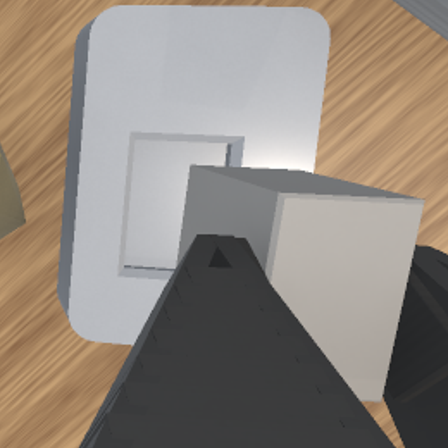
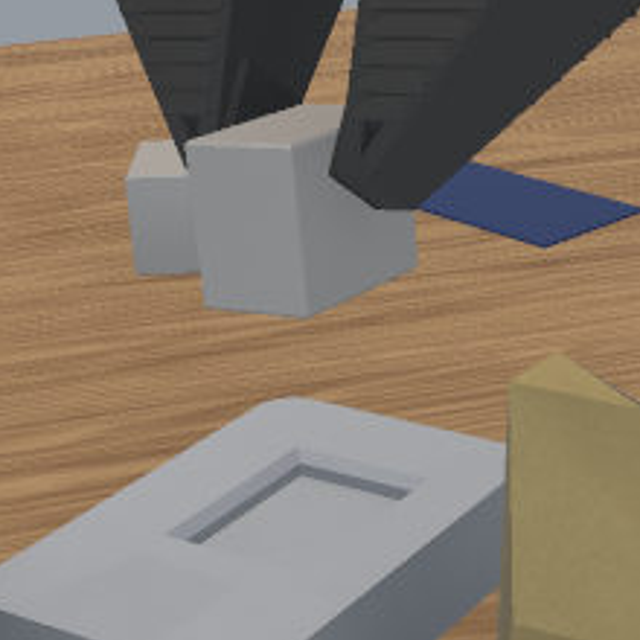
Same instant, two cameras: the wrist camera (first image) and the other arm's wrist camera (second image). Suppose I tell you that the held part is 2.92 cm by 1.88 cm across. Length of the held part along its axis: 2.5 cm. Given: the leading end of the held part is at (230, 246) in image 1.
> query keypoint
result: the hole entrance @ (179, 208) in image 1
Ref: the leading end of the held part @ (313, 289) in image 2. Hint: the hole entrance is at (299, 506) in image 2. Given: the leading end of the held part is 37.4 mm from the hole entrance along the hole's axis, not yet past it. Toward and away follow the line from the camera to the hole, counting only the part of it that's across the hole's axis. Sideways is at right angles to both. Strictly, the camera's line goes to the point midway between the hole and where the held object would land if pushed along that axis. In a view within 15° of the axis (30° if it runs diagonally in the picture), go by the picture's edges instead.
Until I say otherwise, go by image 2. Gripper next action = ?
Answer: Tilt the held part's rear end 2 degrees right and 6 degrees to the near side, pivoting on its leading end. Shift the held part 4 mm left and 2 mm to the far side. Then push it straight in.
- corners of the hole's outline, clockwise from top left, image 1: (137, 139), (235, 144), (221, 276), (125, 269)
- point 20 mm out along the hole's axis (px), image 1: (215, 224)
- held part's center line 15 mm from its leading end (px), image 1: (286, 276)
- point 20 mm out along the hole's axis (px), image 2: (292, 391)
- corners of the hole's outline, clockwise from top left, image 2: (180, 532), (299, 453), (412, 481), (298, 565)
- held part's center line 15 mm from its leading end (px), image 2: (304, 189)
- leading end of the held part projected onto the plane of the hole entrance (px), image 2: (326, 511)
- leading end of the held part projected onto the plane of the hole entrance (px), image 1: (158, 209)

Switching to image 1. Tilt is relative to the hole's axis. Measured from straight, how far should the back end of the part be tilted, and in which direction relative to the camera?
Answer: 6°, toward the camera

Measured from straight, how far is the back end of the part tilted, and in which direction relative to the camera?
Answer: 6°, away from the camera
